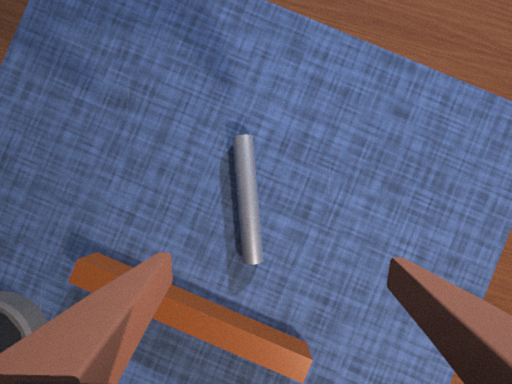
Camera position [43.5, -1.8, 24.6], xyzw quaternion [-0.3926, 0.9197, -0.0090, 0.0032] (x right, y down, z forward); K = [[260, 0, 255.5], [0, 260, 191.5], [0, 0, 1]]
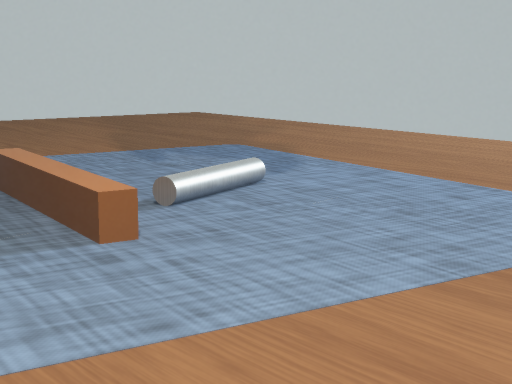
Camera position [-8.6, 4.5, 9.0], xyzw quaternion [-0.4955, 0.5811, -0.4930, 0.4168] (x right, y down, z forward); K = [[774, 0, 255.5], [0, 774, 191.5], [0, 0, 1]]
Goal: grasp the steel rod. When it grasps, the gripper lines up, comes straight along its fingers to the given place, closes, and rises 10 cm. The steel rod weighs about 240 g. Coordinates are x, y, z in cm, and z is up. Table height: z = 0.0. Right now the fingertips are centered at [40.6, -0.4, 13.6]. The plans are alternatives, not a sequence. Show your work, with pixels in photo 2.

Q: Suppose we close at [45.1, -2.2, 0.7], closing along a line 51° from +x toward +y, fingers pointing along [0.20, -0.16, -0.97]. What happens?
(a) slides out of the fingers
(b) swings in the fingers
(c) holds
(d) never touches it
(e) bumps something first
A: Open fingertips: [173, 175] and [283, 185]
Their height above the table: 0.7 cm
Way in: clear.
The fingers overlap it by 1.4 cm from their tips.
Width at the pads: 1.8 cm
Once gripped, the pads press on it head-on.
Weight: about 240 g
Center of mass: [213, 179]
The pads can hold that.
Answer: c

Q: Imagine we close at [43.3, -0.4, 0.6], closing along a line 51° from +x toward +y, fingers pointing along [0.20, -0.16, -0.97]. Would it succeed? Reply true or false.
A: Open fingertips: [150, 180] and [261, 191]
Their height above the table: 0.6 cm
Way in: clear.
The fingers overlap it by 1.5 cm from their tips.
Width at the pads: 1.8 cm
Once gripped, the pads press on it head-on.
Weight: about 240 g
Center of mass: [213, 179]
The pads can hold that.
Answer: true

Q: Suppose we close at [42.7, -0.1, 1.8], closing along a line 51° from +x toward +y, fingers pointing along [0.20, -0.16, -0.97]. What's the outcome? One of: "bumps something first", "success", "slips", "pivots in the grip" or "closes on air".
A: Open fingertips: [146, 165] and [259, 175]
Their height above the table: 1.8 cm
Way in: clear.
The fingers overlap it by 0.3 cm from their tips.
They meet a corner or a slope.
That's too steep for friction to hold.
Answer: slips

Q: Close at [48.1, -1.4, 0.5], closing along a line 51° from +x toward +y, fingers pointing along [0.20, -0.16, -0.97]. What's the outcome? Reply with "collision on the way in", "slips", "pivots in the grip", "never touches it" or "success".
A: Open fingertips: [162, 172] and [265, 182]
Their height above the table: 0.5 cm
Way in: clear.
The fingers overlap it by 1.6 cm from their tips.
Width at the pads: 2.1 cm
Once gripped, the pads press on it head-on.
Weight: about 240 g
Center of mass: [213, 179]
The pads can hold that.
Answer: success
